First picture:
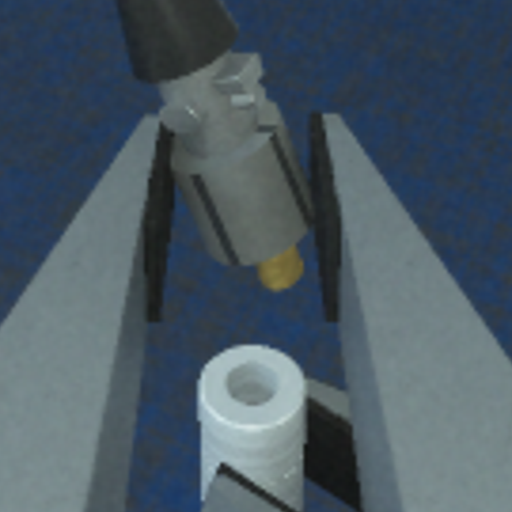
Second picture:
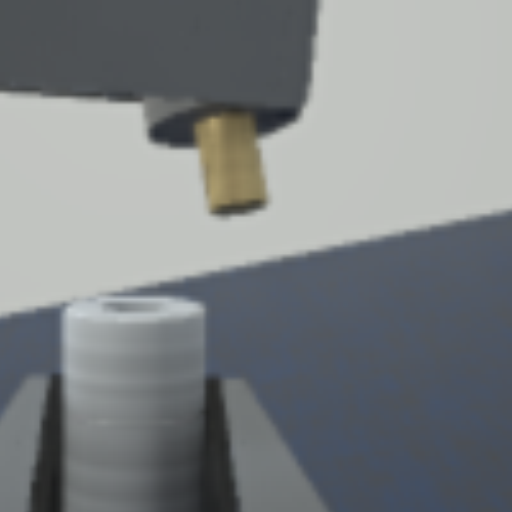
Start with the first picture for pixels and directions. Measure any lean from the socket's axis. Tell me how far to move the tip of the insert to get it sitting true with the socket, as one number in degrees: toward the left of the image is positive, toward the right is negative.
20°
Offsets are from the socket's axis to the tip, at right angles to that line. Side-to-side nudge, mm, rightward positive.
-4.7 mm
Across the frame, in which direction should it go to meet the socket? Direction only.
left
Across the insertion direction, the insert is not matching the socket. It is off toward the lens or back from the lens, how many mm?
Back from the lens, 10.9 mm.
